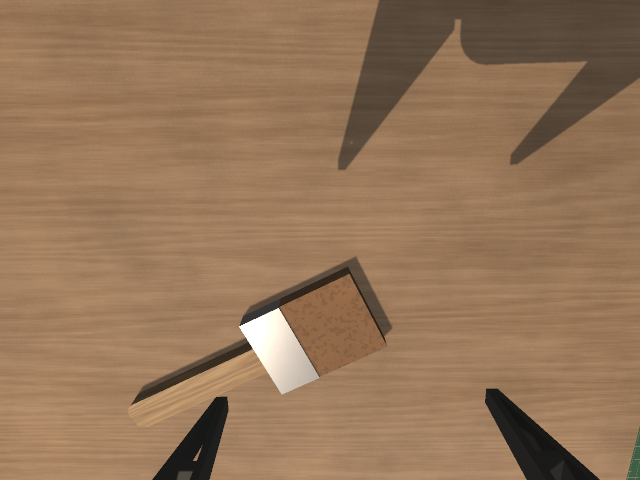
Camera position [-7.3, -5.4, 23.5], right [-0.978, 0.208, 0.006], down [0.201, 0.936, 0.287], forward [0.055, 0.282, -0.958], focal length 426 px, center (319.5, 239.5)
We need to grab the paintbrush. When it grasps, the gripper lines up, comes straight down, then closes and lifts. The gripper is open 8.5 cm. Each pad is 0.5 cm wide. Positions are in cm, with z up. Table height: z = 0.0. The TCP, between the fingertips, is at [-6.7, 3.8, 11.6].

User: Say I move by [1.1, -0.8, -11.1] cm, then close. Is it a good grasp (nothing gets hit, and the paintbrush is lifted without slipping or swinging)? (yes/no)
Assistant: no

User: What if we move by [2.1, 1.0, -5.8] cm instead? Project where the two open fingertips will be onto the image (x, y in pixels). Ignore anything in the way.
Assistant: [216, 347] and [396, 342]

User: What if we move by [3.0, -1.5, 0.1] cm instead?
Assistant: [125, 385] and [389, 377]

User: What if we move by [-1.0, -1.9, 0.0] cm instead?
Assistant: [242, 348] and [511, 340]

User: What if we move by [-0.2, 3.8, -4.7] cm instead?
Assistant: [274, 403] and [458, 398]
